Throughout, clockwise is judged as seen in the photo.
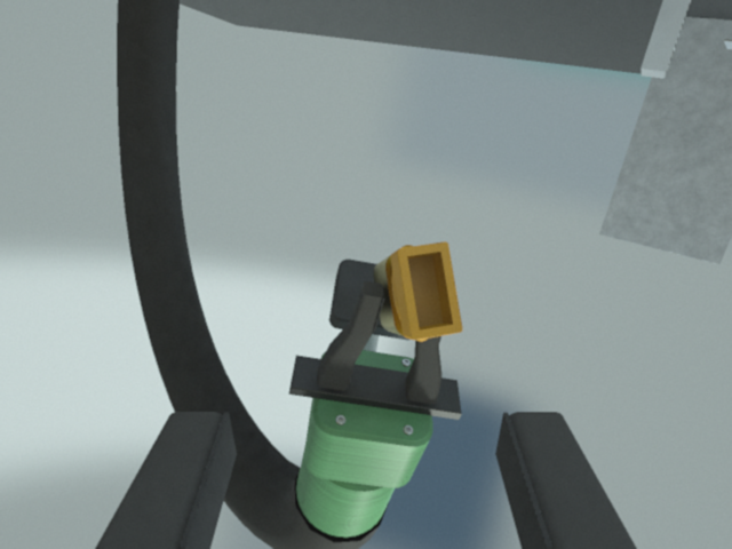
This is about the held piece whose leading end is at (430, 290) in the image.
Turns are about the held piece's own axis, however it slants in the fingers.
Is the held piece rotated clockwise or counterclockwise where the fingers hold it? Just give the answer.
counterclockwise
